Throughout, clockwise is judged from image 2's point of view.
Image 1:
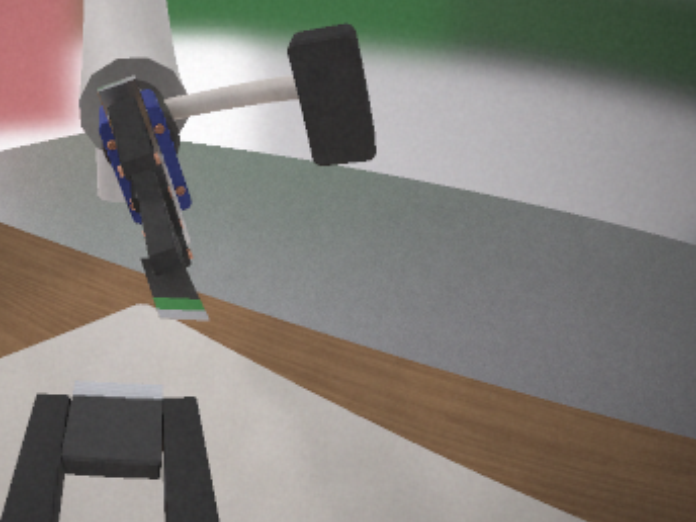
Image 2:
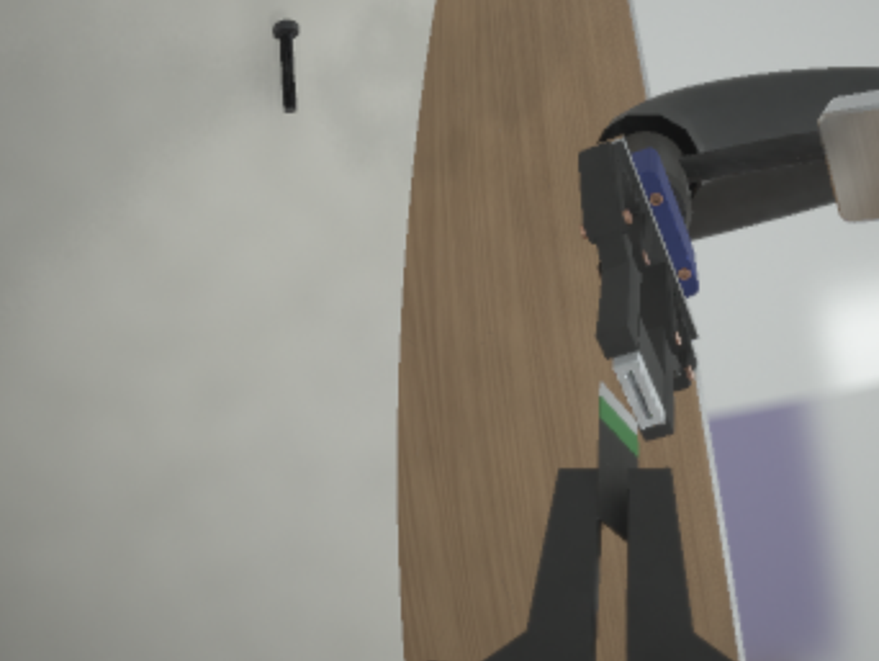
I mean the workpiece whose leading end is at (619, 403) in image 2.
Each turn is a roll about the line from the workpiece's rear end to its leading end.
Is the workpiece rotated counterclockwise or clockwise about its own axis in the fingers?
counterclockwise

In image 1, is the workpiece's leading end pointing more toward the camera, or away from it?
toward
